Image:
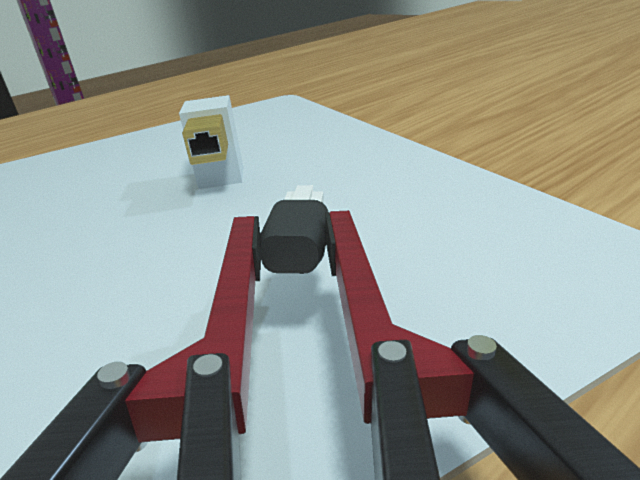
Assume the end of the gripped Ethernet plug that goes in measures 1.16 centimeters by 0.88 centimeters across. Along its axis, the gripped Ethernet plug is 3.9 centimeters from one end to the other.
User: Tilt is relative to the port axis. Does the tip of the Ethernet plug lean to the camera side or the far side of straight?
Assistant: It leans to the far side, by 3.6°.

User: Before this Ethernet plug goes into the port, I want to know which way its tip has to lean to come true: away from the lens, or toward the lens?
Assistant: Toward the lens

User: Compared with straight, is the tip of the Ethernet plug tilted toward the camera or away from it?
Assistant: The tip is tilted 3.6° away from the camera.

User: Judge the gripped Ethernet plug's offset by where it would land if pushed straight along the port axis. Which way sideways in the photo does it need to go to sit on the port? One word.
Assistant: left

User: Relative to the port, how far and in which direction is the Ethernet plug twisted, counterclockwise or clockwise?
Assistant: It's twisted 4.7° clockwise.

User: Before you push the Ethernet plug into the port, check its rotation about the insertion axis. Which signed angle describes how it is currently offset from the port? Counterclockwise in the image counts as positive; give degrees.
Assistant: -4.7°

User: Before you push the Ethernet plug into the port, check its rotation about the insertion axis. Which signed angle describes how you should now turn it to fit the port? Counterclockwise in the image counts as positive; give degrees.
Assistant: +4.7°

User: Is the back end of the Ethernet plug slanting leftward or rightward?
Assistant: It slants leftward.

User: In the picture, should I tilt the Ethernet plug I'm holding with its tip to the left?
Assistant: Yes

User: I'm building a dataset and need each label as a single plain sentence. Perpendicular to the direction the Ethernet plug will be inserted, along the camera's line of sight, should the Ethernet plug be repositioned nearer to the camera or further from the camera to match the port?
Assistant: It should be repositioned further from the camera.

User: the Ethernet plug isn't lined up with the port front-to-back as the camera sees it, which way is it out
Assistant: forward, toward the camera
